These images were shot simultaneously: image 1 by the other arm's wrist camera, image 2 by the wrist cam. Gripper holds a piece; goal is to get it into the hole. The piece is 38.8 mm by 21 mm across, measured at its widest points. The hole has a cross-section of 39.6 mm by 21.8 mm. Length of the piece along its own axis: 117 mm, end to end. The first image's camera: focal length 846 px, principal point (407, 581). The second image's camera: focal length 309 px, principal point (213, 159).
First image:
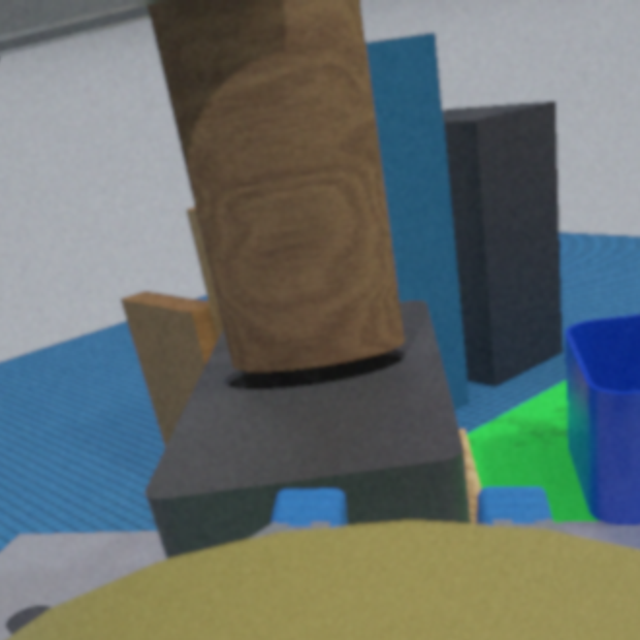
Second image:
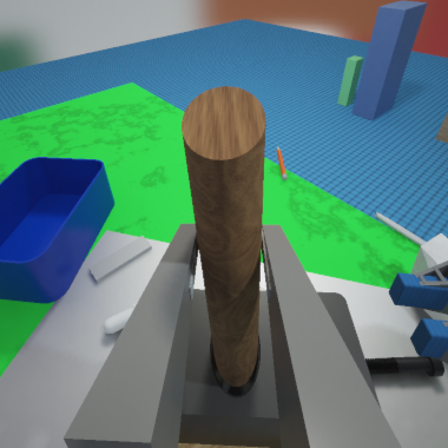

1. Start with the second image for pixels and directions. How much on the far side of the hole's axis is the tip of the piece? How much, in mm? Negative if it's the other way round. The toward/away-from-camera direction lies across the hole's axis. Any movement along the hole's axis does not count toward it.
1.4

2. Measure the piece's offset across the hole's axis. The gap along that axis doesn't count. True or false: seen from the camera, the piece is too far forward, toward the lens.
False

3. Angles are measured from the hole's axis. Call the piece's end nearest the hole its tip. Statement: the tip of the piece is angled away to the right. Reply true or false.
true
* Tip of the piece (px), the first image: (318, 353)
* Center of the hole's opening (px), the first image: (314, 367)
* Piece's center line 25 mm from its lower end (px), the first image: (296, 234)
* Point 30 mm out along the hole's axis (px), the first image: (287, 226)
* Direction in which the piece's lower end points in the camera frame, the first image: [0.13, 0.85, 0.50]
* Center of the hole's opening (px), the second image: (235, 344)
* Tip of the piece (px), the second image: (235, 338)
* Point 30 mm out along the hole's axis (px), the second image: (235, 311)
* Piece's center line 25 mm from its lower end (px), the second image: (233, 310)
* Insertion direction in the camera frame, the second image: [0.03, 0.82, 0.58]
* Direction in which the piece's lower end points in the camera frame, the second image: [0.07, 0.82, 0.57]
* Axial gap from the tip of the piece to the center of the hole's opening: 3.2 mm
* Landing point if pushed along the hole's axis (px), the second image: (235, 341)
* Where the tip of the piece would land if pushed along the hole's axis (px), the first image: (320, 366)

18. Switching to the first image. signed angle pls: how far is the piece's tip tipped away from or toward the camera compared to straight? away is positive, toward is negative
-2.1°

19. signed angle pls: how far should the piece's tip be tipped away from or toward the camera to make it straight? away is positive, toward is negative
+2.1°
